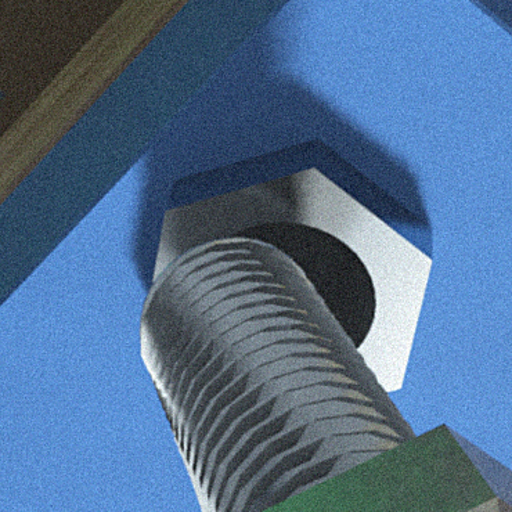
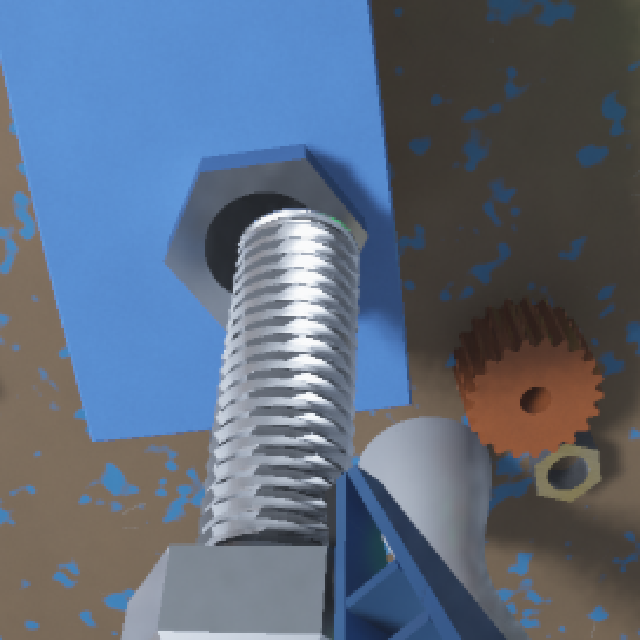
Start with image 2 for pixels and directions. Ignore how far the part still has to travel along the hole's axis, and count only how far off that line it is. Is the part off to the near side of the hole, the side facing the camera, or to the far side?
near

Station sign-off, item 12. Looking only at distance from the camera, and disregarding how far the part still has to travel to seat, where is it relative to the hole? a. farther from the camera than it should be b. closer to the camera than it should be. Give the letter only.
b

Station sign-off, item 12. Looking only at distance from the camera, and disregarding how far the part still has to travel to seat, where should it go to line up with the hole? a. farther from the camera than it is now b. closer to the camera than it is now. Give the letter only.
a

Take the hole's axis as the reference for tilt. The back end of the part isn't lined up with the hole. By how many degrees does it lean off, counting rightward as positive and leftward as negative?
-6°

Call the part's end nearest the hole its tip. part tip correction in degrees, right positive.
-6

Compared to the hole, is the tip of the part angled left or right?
Right.

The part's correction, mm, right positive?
-5.6 mm

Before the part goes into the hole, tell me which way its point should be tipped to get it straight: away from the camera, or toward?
Away

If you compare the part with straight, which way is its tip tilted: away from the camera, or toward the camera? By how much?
Toward the camera, 20 degrees

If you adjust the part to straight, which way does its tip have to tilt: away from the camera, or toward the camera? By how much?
Away from the camera, 20 degrees
